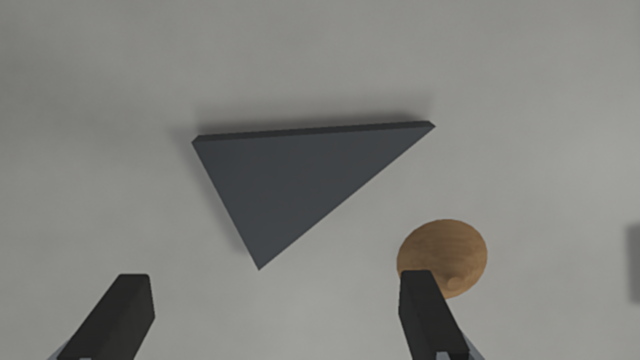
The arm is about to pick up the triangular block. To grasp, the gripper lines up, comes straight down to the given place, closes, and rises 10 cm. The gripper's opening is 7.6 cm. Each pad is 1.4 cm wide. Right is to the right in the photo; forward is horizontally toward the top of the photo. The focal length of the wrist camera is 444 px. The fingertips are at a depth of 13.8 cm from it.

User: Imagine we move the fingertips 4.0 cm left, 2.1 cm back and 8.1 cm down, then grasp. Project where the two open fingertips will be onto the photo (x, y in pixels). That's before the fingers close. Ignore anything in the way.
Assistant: (130, 240) and (285, 238)

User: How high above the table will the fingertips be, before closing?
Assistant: 1.1 cm

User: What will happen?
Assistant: A finger hits the triangular block on the way in.

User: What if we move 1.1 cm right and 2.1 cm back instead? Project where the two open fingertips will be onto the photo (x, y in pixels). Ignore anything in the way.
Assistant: (195, 351) and (428, 347)

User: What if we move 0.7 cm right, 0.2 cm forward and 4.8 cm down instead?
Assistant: (209, 225) and (394, 223)

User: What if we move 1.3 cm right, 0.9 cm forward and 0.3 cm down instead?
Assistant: (194, 266) and (439, 263)

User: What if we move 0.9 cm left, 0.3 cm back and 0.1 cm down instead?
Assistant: (127, 304) and (369, 300)
